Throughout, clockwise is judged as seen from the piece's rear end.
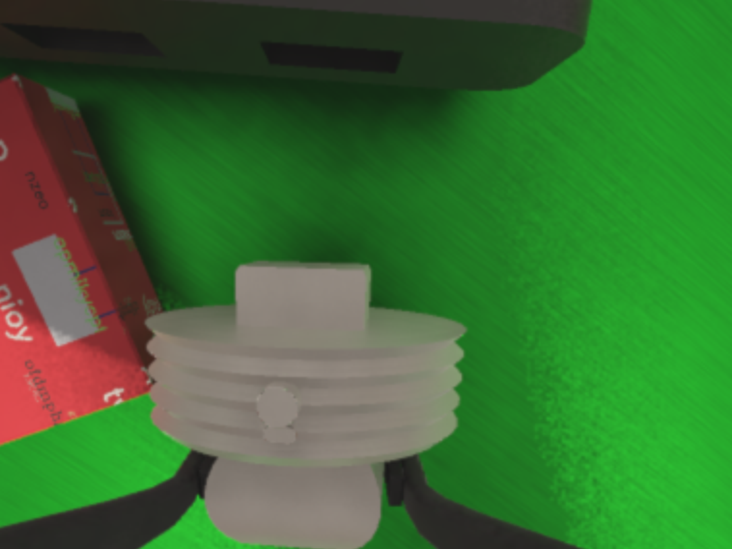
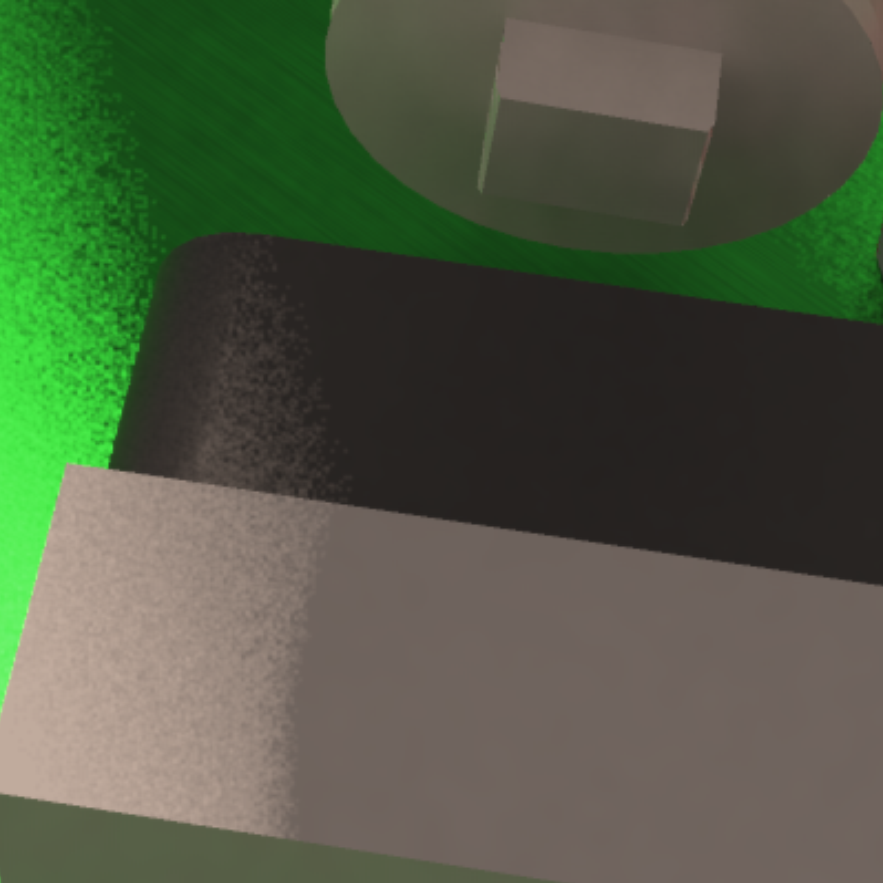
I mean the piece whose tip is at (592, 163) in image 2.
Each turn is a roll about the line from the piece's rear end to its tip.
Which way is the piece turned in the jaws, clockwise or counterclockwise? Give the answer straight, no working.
counterclockwise
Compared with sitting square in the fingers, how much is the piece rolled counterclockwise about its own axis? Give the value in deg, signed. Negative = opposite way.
+5
